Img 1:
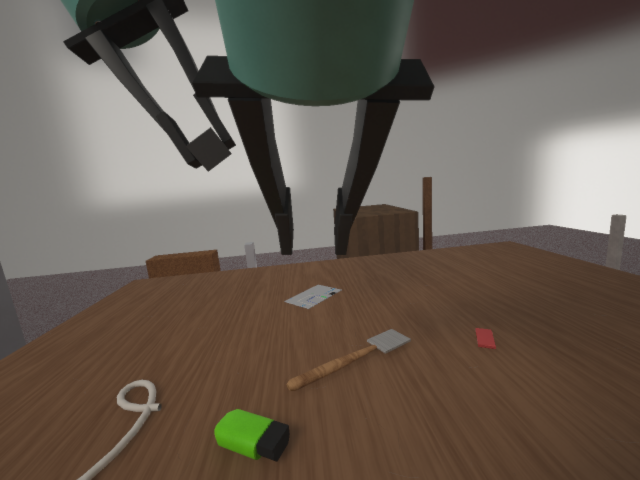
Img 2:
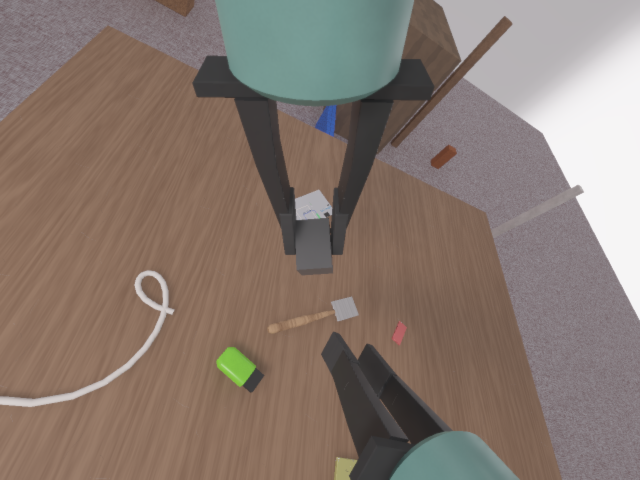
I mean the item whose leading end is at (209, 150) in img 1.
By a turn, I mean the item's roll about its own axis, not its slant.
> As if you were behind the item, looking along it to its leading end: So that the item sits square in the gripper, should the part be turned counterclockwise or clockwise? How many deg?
6.0° counterclockwise

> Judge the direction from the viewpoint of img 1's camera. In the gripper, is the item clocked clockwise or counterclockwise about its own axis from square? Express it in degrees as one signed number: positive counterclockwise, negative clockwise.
6.0

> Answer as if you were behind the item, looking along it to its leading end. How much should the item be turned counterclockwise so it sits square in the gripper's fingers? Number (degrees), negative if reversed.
6.0

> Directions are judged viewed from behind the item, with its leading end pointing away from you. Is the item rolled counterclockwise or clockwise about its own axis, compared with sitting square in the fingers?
clockwise
